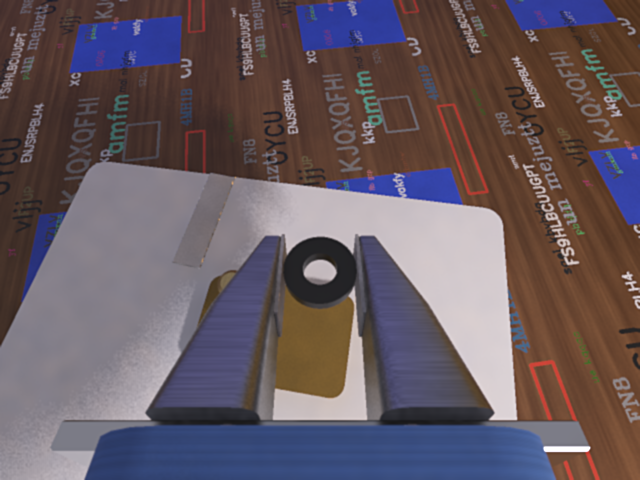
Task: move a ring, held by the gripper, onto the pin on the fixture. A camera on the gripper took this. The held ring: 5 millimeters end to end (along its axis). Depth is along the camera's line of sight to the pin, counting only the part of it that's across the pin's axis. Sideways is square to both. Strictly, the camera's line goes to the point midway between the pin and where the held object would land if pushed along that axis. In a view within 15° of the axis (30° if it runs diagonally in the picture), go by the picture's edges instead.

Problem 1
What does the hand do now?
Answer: Tilt the ring's back end 5° to the near side, pivoting on its bottom. Move the ring 29.4 mm left and 12.2 mm to the far side. Then slide it straight on.
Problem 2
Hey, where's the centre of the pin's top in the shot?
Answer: (230, 282)
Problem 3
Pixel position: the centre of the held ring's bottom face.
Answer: (320, 274)
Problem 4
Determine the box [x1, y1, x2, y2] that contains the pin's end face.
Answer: [220, 272, 241, 292]
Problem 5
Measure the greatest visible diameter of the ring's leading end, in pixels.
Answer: 71
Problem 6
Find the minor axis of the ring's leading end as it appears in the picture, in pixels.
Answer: 65
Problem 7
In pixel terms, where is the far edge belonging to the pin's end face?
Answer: (228, 273)
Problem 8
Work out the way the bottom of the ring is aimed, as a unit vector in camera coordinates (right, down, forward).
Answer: [0.02, 0.49, 0.87]
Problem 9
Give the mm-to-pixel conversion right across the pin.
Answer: 2.9
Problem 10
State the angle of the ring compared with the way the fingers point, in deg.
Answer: 76
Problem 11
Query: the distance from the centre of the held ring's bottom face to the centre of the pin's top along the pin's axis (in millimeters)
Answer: 9.4
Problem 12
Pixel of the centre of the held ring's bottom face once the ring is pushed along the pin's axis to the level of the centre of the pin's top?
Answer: (320, 283)
